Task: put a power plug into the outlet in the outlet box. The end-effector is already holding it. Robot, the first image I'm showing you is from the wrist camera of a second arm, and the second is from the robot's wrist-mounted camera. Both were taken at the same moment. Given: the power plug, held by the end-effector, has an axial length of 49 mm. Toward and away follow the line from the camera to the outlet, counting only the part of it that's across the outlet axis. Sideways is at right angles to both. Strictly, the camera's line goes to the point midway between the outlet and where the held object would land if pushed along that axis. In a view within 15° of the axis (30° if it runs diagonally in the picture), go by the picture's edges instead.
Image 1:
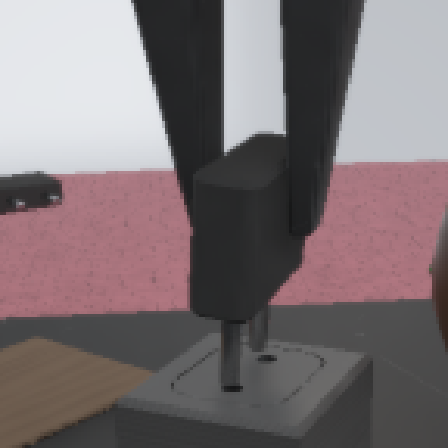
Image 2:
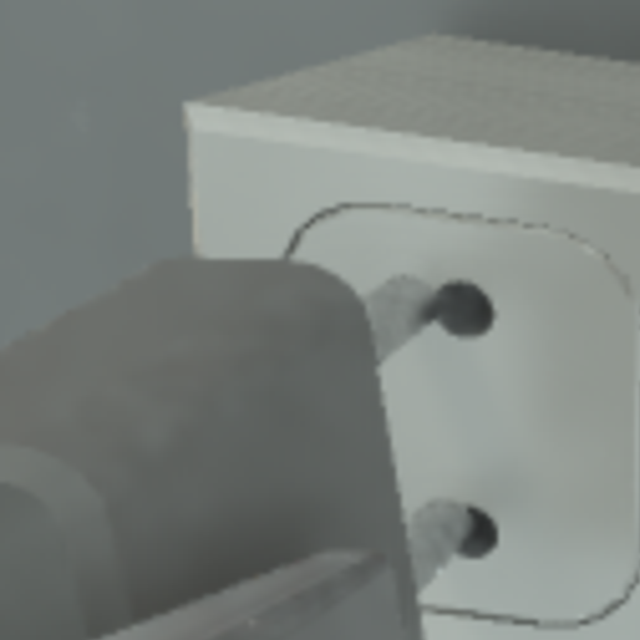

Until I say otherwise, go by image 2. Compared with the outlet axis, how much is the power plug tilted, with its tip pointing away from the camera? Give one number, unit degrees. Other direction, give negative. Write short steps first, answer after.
If it were straight, the power plug would be seen about 37° from end-on
It's seen about 34° from end-on
Its back end leans 37 - 34 = 3° toward the camera, so its tip points away from the camera
So: 3
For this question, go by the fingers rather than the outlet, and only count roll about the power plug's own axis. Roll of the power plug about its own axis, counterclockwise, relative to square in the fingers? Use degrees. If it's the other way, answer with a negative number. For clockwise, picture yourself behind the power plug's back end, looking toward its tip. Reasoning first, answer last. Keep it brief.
Across its tip, its midline runs from [407, 274] to [451, 543]
Square in the fingers, that would run from [395, 274] to [463, 543]
So it's rolled about 4° clockwise
So: -4
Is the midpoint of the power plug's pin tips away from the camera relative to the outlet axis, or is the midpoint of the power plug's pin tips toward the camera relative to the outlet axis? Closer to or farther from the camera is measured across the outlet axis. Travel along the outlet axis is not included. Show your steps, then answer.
Image 2: tip at [430, 412], outlet at [465, 422]
Image 1: tip at [243, 365], outlet at [249, 372]
Let g be the gap along the axis, d the offset away from image 2's camera, and s the offset downward in image 2
s ≈ -2.1 mm
In image 2 it looks 1.4 mm out along the axis: 0.59 g + 0.81 d + 0.01 s = 1.4
In image 1 it looks 1.7 mm out along the axis: 0.93 g - 0.1 d - 0.36 s = 1.7
Solving: g = 1.1 mm, d = 0.9 mm
So: Away
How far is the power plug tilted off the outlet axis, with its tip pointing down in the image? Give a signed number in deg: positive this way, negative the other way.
-6
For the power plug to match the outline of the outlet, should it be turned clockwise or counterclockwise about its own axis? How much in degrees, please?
5 deg clockwise
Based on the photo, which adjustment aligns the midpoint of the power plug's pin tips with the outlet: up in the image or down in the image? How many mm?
2.1 mm down
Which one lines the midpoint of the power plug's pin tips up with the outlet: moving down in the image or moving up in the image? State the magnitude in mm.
2.1 mm down
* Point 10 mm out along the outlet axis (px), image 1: [249, 330]
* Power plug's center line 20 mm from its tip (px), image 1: [248, 283]
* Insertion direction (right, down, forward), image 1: [0.02, 0.95, 0.31]
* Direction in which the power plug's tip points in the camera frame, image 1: [-0.05, 0.92, 0.40]
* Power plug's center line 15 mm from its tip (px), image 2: [331, 500]
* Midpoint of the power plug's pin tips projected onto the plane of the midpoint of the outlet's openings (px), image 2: [438, 407]
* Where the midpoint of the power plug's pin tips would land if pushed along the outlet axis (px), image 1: [243, 370]
